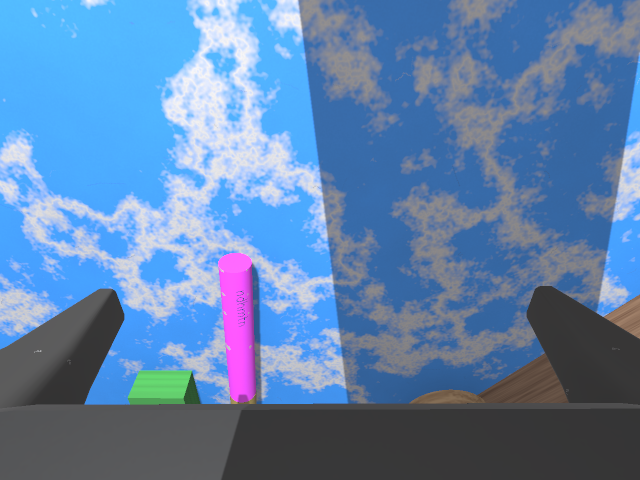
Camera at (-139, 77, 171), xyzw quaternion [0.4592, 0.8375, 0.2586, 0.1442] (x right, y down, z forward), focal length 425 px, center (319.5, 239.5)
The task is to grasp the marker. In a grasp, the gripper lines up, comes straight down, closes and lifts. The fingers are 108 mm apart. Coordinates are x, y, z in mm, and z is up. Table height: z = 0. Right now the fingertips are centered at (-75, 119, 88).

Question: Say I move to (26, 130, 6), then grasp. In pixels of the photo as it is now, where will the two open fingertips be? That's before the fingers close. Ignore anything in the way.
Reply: (141, 322) and (339, 321)

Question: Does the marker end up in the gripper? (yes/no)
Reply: yes

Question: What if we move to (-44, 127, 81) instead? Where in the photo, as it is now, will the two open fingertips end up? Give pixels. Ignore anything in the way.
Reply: (124, 356) and (464, 354)
